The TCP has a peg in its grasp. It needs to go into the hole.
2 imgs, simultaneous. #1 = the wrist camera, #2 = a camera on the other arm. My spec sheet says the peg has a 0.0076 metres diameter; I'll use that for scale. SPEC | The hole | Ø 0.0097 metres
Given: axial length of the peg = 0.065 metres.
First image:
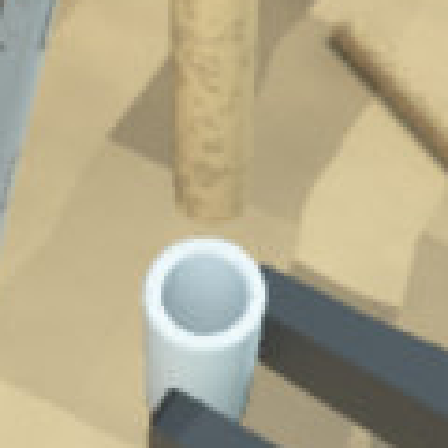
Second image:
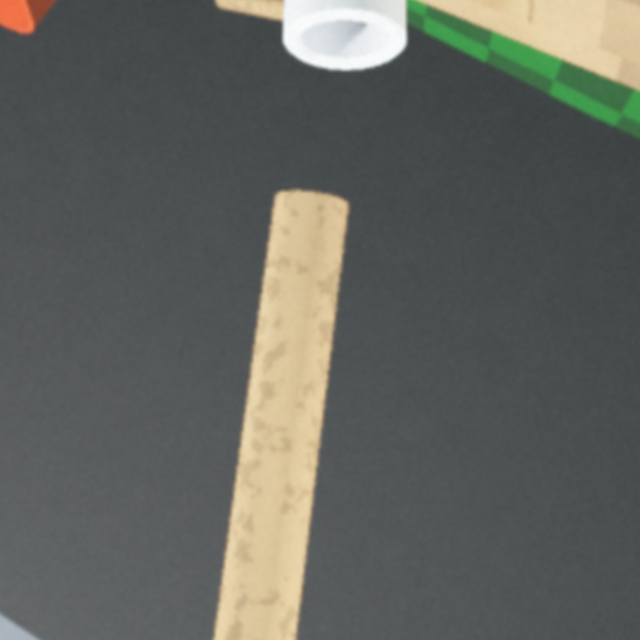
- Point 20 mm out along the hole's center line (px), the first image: (208, 217)
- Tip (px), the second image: (311, 201)
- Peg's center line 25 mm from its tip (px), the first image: (213, 37)
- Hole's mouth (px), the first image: (204, 292)
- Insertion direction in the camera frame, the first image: [-0.02, 0.36, 0.93]
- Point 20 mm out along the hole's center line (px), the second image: (342, 218)
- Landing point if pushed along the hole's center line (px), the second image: (315, 49)
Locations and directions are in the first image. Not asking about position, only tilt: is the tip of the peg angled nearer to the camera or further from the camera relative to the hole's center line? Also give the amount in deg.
Nearer, 8.1 deg
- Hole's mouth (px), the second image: (344, 42)
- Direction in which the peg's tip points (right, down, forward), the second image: [0.12, -0.96, 0.24]
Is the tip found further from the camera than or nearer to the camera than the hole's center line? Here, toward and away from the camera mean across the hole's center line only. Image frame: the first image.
Further
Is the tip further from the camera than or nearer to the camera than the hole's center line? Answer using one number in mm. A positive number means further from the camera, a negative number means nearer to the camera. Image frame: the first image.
3.6
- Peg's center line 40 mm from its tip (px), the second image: (259, 603)
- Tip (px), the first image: (212, 193)
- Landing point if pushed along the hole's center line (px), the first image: (207, 262)
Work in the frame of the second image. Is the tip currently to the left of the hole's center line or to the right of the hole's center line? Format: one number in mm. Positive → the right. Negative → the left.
-3.2
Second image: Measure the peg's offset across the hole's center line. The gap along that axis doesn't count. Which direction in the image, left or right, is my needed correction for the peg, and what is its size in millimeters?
Right, 3.2 mm
